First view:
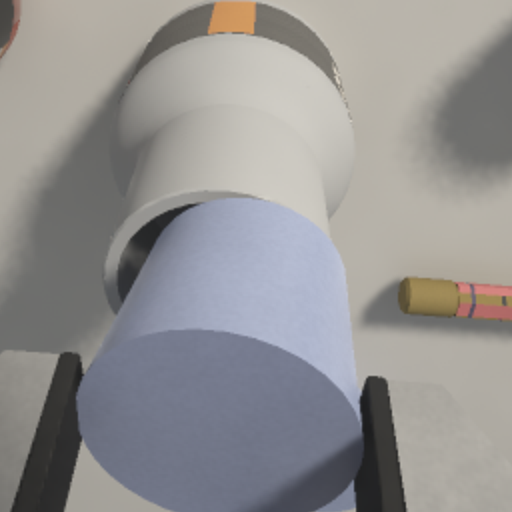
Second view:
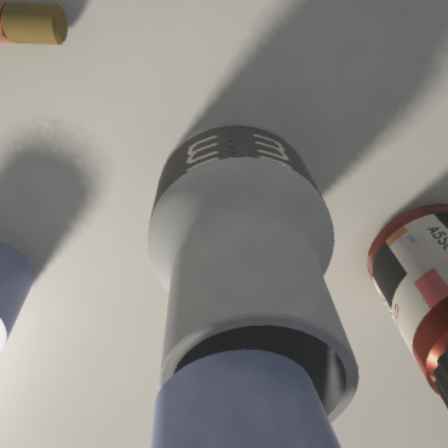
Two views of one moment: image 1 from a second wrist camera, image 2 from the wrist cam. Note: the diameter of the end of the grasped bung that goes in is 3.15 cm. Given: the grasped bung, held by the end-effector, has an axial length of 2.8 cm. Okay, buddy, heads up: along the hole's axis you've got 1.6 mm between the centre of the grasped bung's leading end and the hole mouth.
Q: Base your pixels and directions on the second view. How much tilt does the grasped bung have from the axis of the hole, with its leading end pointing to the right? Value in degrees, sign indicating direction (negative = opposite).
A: -6
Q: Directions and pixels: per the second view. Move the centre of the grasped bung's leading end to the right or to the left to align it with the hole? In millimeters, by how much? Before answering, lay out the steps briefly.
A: Leading end at (234, 406), hole at (258, 388)
Gap along the axis ≈ 1.6 mm
Pushed straight in, it lands at (234, 398)
Its miss has a component of 24.9 px to the left
Scale that way ≈ 5.41 px/mm
Offset = 24.9 / 5.41 = 4.6 mm
Answer: Right, 4.6 mm
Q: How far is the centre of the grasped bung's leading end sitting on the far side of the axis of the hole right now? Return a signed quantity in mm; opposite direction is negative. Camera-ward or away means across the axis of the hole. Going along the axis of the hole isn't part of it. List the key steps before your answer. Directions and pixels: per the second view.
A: The second view: leading end at (234, 406), hole at (258, 388)
The first view: leading end at (246, 280), hole at (218, 288)
Let g be the gap along the axis, d the offset away from the second view's camera, and s the offset to the right in the second view
s ≈ -4.6 mm
In the second view it looks 2.7 mm out along the axis: 0.82 g + 0.57 d + 0.02 s = 2.7
In the first view it looks -1.5 mm out along the axis: 0.64 g - 0.76 d + 0.13 s = -1.5
Solving: g = 1.6 mm, d = 2.6 mm
Answer: +2.6
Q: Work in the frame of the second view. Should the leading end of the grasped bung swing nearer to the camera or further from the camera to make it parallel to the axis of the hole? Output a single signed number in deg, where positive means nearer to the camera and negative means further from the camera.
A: 0
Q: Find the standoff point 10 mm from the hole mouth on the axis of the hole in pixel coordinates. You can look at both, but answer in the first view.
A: (214, 333)
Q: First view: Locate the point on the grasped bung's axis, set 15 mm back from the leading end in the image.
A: (232, 353)
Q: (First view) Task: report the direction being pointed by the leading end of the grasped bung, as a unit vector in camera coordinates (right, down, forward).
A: [0.14, -0.52, 0.84]
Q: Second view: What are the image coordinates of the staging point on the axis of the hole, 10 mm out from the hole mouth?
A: (265, 446)
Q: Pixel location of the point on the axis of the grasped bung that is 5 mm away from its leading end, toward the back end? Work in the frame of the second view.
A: (239, 434)
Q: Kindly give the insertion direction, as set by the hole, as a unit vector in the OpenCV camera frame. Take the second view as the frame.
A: [0.01, -0.44, 0.90]
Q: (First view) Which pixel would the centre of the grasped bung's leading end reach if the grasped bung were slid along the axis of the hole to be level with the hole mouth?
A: (246, 274)
